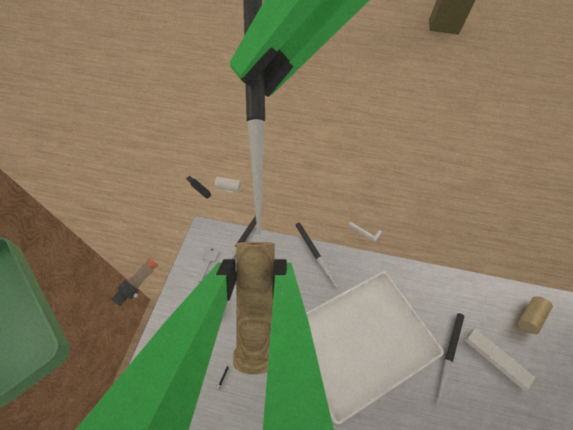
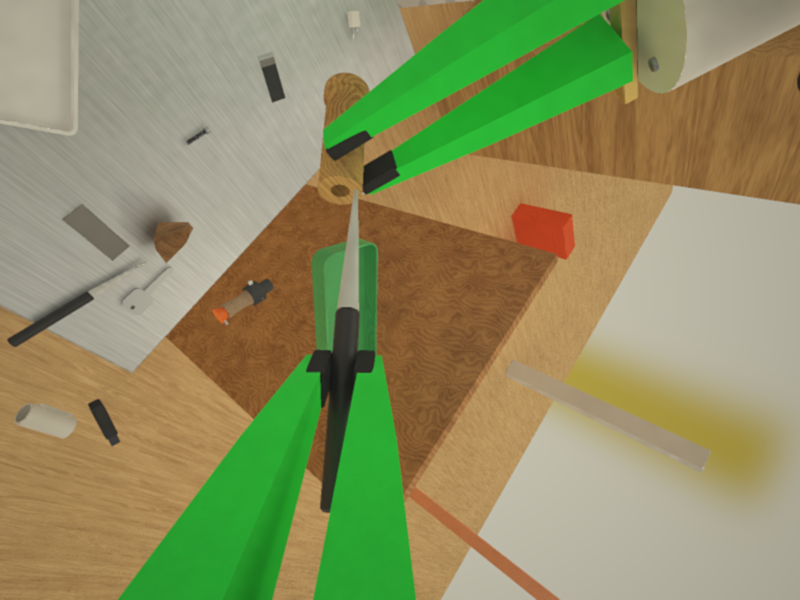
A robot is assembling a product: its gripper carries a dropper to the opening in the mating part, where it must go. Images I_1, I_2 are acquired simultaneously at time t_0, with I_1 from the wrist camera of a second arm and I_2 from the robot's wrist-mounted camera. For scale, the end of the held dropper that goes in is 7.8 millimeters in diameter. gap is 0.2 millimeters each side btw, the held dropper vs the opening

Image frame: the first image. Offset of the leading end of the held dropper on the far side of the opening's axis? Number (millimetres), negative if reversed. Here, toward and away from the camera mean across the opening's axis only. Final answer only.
-10.1
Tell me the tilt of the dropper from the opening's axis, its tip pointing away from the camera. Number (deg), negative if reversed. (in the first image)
-2
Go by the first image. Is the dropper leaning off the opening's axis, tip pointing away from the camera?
no
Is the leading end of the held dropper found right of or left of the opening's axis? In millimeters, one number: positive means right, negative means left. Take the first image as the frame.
1.7
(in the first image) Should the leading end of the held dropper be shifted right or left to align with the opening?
left
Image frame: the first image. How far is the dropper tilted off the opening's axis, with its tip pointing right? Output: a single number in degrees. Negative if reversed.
1
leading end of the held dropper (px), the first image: (259, 234)
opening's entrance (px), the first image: (255, 243)
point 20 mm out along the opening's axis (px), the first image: (255, 203)
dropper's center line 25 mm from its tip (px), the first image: (257, 180)
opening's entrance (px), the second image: (340, 190)
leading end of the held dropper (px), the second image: (356, 190)
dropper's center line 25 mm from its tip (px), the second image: (352, 244)
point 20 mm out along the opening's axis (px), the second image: (337, 230)
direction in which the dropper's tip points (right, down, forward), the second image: [0.02, -0.93, 0.37]
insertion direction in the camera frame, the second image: [0.00, -0.91, 0.41]
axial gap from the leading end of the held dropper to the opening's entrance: 5.3 mm
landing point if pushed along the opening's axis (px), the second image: (356, 180)
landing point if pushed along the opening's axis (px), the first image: (259, 245)
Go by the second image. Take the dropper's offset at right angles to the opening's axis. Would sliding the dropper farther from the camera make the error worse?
No
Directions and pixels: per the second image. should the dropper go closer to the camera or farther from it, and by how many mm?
farther from the camera, 7.9 mm
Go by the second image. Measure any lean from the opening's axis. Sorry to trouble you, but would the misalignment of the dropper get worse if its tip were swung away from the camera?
No
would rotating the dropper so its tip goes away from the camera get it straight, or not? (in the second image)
yes
